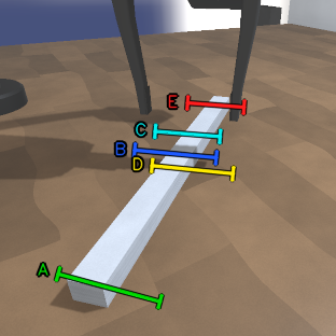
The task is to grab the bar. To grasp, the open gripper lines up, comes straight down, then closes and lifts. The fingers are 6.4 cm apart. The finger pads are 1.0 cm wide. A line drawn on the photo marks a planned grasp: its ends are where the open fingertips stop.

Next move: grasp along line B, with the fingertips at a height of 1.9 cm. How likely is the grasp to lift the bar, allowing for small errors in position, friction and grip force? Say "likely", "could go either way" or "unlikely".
unlikely
